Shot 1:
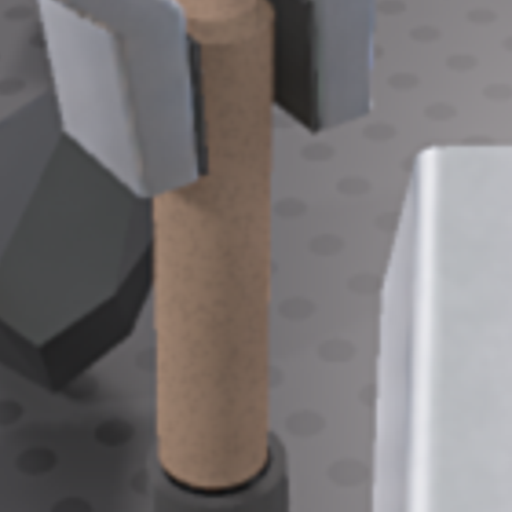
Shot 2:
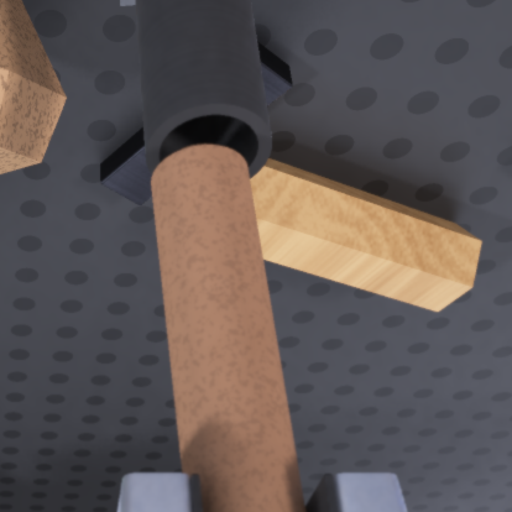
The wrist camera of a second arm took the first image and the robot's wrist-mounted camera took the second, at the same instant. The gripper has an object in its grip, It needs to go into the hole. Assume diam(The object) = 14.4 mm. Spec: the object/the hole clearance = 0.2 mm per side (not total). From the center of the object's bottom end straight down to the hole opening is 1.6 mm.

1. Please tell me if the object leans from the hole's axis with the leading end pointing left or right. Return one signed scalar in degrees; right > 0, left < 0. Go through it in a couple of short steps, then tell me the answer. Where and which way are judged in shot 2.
Leading end at (197, 167)
50 mm back along its center line: (240, 476)
If it were straight, that would be at (227, 470)
The difference has a component of 11.9 px right
At about 8.11 px/mm, that's 11.9 / 8.11 = 1.5 mm
Its tail end leans asin(1.5 / 50) = 2° that way, so its leading end points left
Answer: -2
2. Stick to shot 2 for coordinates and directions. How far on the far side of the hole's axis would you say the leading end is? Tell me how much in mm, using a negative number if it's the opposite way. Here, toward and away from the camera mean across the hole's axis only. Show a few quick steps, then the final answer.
Shot 2: leading end at (197, 167), hole at (208, 151)
Shot 1: leading end at (212, 461), hole at (216, 459)
Let g be the gap along the axis, d the offset away from shot 2's camera, and s the offset to the right in shot 2
s ≈ -1.8 mm
In shot 2 it looks 2.1 mm out along the axis: 0.73 g + 0.69 d + 0.01 s = 2.1
In shot 1 it looks -0.1 mm out along the axis: 0.76 g - 0.49 d + 0.43 s = -0.1
Solving: g = 1.7 mm, d = 1.3 mm
Answer: 1.3
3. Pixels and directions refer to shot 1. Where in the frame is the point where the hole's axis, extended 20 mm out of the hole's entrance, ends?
(208, 339)
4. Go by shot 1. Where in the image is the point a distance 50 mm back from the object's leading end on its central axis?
(212, 144)
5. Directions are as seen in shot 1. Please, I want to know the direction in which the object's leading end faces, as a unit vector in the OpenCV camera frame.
[0.02, 0.87, 0.50]
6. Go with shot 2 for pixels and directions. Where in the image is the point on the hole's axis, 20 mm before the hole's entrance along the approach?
(219, 259)
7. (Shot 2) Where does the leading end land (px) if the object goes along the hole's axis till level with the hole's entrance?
(197, 159)
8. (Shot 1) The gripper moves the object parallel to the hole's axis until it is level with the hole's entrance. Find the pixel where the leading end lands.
(213, 470)
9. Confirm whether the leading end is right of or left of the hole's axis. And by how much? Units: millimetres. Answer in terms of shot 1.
left, 0.5 mm
